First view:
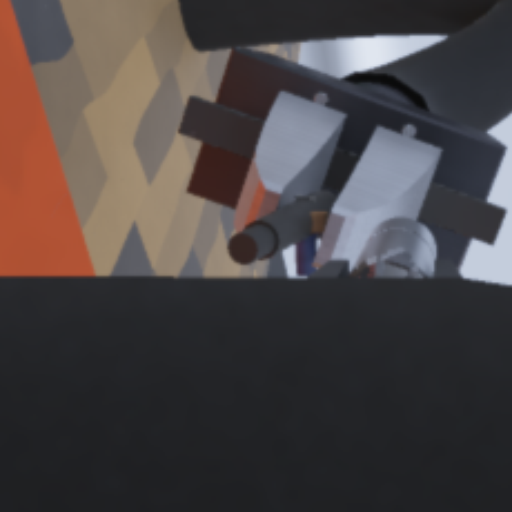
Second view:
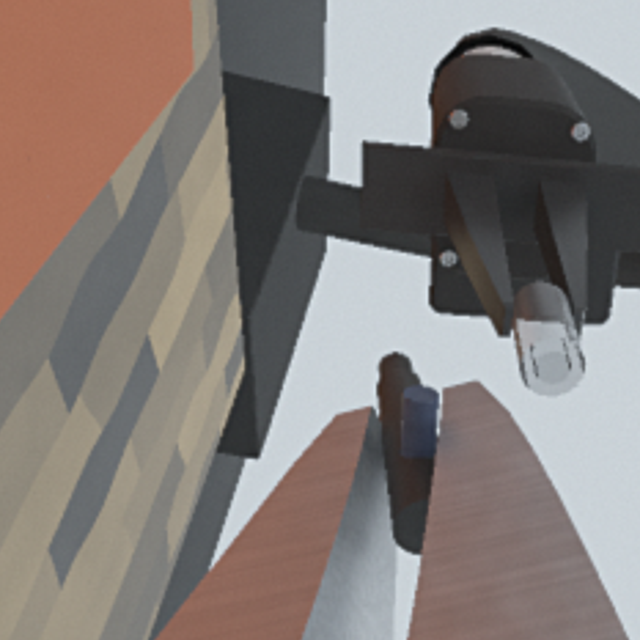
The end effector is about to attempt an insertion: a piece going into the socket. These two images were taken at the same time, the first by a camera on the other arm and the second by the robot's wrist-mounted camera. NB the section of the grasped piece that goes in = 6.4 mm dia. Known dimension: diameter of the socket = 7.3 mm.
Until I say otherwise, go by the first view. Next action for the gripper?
Tilt the piece's back end 7° left, pivoting on its tip. Move the piece 3.02 cm right and 0.07 cm up in the image. Then push it straight in.
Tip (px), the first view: (242, 249)
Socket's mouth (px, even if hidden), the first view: (400, 252)
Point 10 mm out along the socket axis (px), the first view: (404, 239)
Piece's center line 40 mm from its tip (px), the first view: (310, 214)
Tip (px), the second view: (395, 366)
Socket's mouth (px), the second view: (552, 367)
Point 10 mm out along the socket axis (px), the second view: (558, 393)
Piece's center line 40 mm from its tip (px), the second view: (419, 488)
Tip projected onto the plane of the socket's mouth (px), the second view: (395, 355)
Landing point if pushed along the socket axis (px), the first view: (235, 254)
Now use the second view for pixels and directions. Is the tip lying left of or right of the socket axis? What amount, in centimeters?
Left, 2.98 cm
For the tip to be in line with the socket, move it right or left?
Right
